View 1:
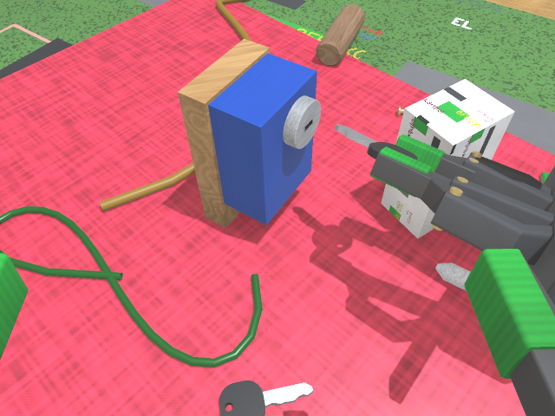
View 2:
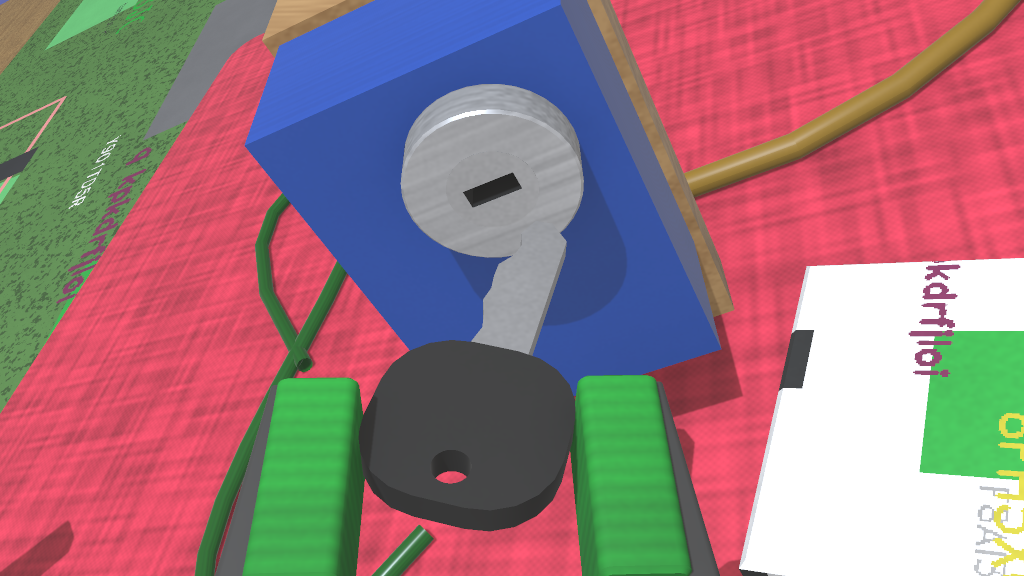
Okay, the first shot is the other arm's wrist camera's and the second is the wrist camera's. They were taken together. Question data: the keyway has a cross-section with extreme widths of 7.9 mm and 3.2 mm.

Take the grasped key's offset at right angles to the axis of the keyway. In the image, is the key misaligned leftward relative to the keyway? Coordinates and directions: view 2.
No

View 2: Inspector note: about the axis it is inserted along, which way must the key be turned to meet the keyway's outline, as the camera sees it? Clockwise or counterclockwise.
counterclockwise

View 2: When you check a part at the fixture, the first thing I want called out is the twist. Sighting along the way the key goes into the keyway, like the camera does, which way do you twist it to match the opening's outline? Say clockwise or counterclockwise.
counterclockwise

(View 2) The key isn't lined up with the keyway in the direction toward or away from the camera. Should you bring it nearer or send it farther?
Farther

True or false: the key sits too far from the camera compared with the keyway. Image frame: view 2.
False

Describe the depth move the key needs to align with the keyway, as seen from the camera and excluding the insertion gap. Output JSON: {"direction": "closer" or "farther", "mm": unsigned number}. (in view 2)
{"direction": "farther", "mm": 2.3}

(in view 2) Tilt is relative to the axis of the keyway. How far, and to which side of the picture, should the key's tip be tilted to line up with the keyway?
15° to the left

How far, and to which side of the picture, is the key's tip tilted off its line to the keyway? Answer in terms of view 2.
15° to the right
